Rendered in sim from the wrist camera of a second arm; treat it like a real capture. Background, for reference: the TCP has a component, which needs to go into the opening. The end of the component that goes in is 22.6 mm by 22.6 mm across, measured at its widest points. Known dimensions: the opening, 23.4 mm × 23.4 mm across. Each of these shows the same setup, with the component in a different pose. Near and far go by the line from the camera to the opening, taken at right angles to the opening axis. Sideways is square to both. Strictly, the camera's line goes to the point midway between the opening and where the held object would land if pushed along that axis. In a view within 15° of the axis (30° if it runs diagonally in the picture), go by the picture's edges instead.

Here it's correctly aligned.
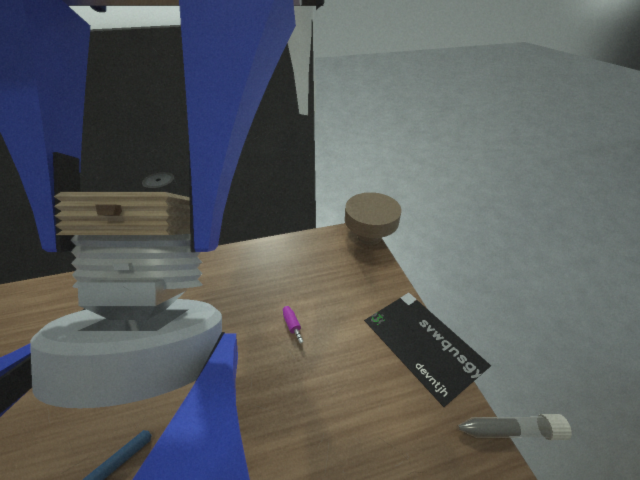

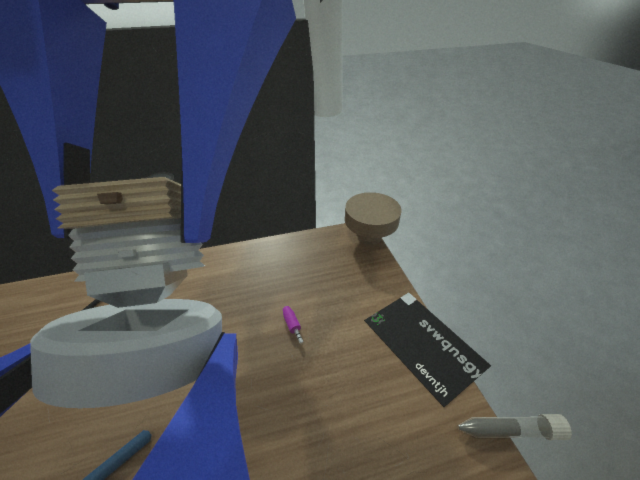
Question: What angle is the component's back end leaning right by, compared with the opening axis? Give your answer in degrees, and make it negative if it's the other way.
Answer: -5
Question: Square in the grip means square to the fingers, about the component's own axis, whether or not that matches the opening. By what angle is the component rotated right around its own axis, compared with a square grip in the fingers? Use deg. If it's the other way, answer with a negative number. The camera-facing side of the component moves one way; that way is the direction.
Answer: 11
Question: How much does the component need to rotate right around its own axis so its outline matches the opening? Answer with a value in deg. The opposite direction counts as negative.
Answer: -6
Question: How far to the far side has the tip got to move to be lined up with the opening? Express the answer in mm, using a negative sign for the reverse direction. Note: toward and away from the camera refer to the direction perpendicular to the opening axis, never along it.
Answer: -2.6
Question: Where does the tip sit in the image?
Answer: (145, 301)

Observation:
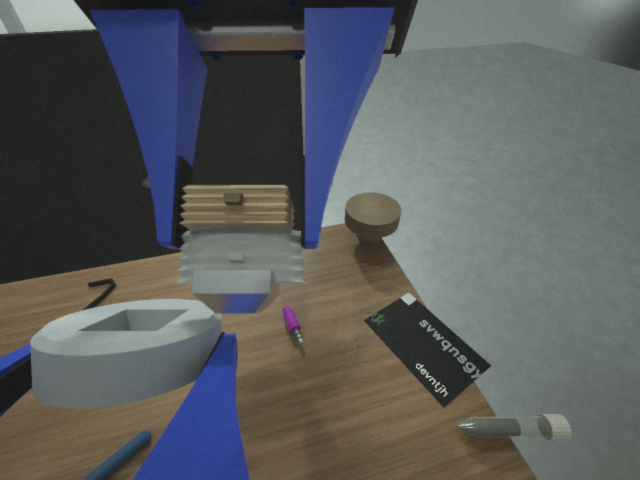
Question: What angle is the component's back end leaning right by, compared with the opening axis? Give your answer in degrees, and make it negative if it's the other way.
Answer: 5
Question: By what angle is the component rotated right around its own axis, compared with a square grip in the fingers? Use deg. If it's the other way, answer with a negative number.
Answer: 0
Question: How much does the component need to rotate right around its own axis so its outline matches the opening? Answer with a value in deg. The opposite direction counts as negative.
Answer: 0
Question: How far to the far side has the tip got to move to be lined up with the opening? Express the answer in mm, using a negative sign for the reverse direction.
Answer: 15.1
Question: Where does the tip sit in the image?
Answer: (239, 312)
